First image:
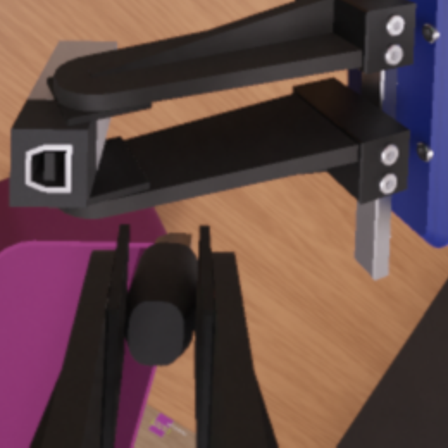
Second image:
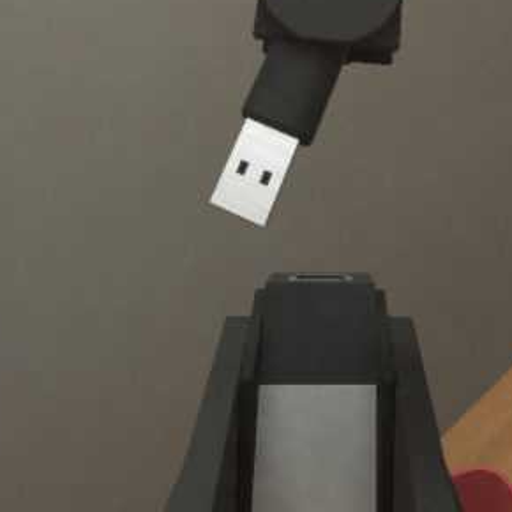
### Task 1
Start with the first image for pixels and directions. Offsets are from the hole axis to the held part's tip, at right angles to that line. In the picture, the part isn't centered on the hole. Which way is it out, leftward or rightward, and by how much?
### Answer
Rightward, 29.7 mm
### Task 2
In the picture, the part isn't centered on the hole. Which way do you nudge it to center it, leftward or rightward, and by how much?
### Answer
Leftward, 29.7 mm
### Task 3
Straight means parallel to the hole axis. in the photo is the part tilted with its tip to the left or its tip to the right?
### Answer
right
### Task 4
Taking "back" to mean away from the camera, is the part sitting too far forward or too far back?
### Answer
too far back
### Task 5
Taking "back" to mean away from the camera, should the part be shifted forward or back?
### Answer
forward
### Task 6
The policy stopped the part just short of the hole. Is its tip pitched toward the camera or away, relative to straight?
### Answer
Its tip is pitched away from the camera.
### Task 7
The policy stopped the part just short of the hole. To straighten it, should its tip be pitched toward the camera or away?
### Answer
Its tip should be pitched toward the camera.
